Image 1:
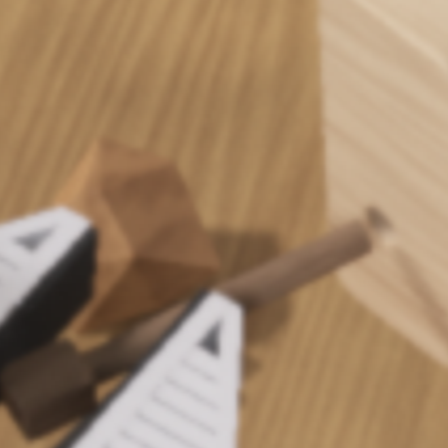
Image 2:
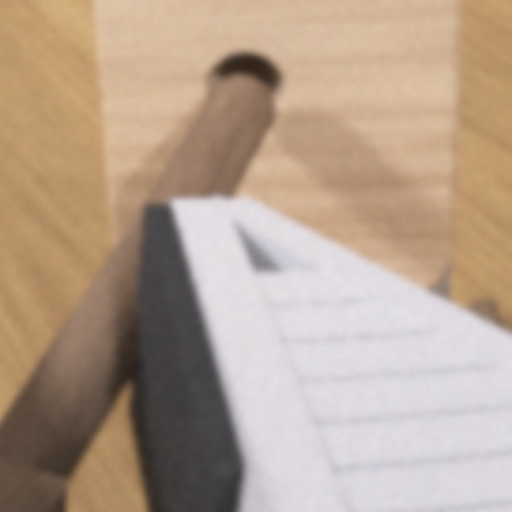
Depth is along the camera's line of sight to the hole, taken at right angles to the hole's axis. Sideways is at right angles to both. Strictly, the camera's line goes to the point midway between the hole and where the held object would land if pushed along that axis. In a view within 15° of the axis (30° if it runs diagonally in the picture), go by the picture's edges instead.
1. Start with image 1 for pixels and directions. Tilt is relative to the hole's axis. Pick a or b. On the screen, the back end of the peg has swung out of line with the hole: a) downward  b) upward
b
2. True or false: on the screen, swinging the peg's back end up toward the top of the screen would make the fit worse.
True
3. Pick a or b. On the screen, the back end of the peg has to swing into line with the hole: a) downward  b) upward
a
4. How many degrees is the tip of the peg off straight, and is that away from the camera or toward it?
8.9°, toward the camera
